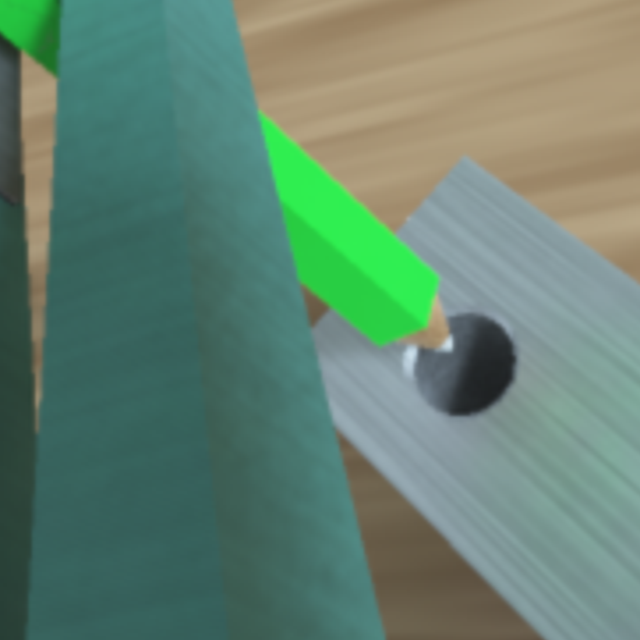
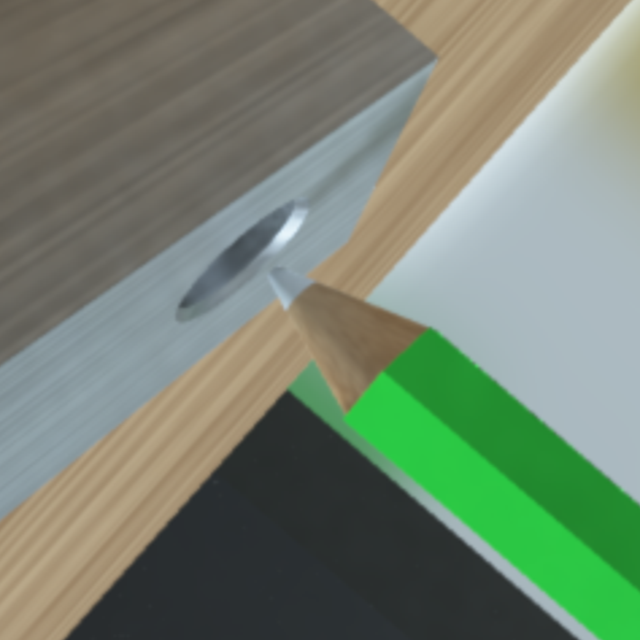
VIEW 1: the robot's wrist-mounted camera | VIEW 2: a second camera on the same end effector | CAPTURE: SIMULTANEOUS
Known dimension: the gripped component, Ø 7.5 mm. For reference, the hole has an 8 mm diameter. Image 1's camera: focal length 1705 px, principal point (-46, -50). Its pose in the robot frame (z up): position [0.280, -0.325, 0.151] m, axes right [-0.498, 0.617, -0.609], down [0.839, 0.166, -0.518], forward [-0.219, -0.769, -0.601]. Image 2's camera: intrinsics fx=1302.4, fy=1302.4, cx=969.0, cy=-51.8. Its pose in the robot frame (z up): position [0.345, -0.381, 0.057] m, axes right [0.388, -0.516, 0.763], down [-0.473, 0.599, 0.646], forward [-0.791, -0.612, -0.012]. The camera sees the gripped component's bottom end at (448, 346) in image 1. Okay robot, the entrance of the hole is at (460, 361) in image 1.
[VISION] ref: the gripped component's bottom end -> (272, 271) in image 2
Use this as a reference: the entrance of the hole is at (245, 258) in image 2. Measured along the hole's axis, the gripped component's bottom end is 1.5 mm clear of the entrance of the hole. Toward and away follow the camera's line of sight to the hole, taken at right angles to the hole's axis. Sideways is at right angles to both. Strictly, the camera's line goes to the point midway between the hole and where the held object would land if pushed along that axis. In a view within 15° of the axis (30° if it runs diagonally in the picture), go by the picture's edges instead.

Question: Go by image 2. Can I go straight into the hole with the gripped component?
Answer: Yes. It's lined up and straight, so slide it straight in.
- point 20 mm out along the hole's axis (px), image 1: (334, 250)
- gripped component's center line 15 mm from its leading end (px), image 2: (465, 436)
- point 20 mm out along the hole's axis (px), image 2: (504, 481)
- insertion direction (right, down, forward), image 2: [-0.76, -0.65, 0.01]
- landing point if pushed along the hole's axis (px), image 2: (253, 254)
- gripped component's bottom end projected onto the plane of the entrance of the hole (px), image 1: (457, 354)
